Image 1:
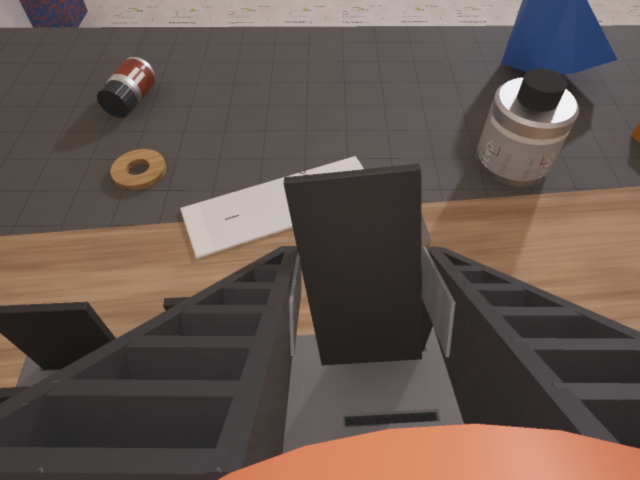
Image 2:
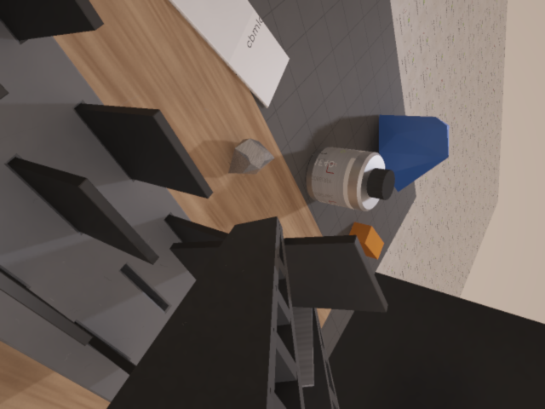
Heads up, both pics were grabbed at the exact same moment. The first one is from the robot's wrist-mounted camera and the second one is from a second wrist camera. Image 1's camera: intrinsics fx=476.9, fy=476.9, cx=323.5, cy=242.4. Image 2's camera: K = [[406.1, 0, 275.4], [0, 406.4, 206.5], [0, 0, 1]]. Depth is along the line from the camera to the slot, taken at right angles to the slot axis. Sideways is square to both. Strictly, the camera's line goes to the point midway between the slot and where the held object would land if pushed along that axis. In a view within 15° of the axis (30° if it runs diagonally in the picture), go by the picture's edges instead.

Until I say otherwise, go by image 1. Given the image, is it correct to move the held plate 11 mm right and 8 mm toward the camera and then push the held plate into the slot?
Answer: No. Tilt the held plate's tail end 11.4° right and 11.6° toward the camera, pivoting on its tip. Roll it 3.5° counterclockwise, as seen from its tail end. Then make that move, and push it straight in.
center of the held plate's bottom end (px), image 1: [371, 359]
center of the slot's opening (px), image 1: [391, 418]
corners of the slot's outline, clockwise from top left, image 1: [344, 416], [436, 411], [438, 420], [345, 425]
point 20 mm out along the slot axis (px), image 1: [398, 397]
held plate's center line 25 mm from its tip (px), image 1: [365, 302]
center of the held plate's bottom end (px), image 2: [194, 274]
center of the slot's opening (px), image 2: [147, 289]
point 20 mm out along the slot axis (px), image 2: [179, 306]
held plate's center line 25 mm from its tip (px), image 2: [250, 274]
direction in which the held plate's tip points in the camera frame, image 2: [-0.84, 0.08, 0.53]
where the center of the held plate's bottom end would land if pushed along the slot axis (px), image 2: [155, 256]
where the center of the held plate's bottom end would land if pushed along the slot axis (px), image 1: [366, 387]
